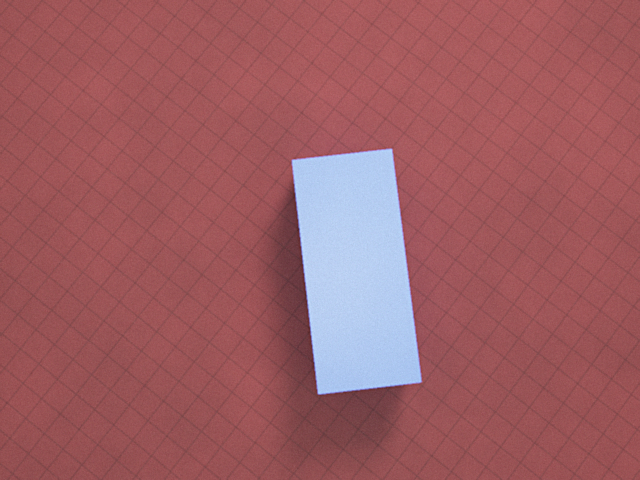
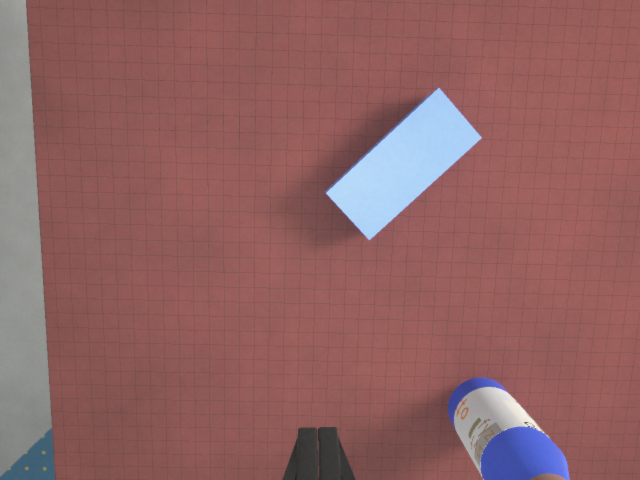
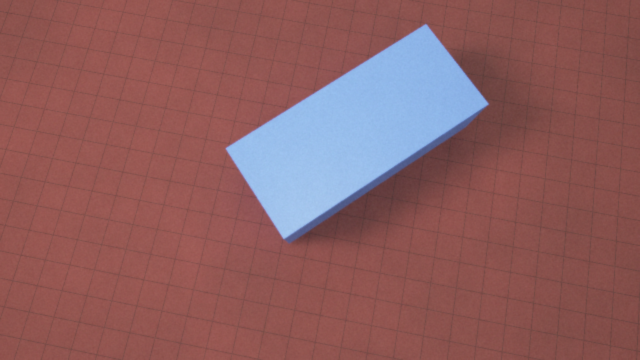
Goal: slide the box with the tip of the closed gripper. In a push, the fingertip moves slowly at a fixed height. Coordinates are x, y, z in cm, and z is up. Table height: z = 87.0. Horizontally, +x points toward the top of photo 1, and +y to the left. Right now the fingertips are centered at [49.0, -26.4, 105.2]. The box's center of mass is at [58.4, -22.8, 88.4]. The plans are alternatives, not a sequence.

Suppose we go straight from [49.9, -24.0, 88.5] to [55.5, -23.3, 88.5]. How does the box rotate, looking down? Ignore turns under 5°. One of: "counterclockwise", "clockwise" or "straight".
straight

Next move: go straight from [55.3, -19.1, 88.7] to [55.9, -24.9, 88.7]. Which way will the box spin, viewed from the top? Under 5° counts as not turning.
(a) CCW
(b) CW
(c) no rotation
a

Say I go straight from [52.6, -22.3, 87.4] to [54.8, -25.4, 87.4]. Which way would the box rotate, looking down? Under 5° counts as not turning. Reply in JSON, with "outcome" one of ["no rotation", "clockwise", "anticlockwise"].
{"outcome": "anticlockwise"}
